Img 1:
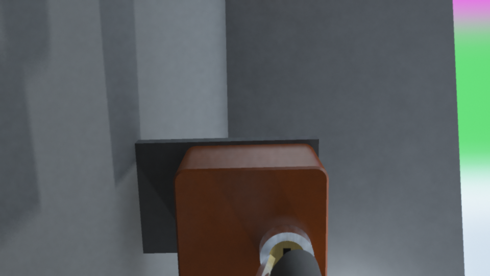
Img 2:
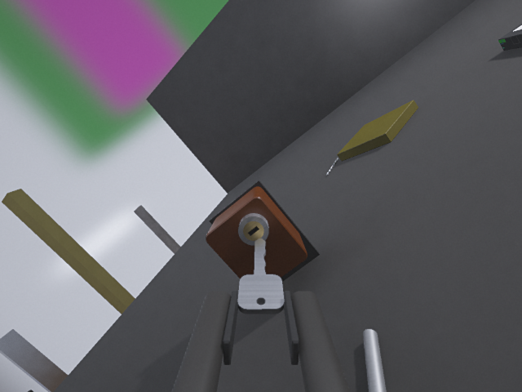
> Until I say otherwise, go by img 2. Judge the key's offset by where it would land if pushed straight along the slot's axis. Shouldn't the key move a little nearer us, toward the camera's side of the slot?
Yes
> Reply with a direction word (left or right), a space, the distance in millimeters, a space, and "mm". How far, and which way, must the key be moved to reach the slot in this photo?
left 4.3 mm
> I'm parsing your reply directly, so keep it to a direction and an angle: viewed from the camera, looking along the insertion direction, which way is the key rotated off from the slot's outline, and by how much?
clockwise 39°
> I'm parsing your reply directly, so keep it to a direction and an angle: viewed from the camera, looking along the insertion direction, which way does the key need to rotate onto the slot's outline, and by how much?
counterclockwise 39°
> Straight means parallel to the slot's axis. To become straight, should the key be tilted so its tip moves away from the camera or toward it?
It should be tilted so its tip moves away from the camera.
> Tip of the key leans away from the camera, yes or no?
No
